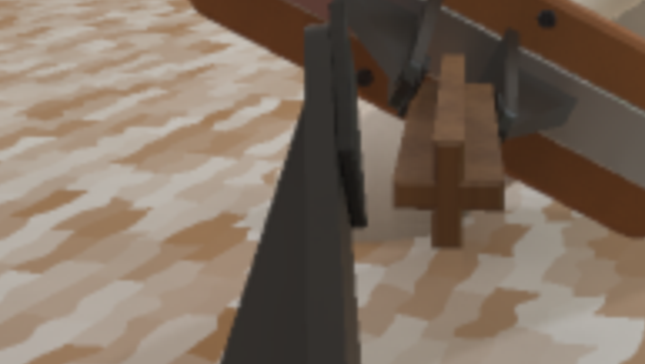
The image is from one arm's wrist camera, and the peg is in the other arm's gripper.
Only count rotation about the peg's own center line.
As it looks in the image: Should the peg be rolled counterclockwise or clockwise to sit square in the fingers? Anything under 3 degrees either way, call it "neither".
clockwise
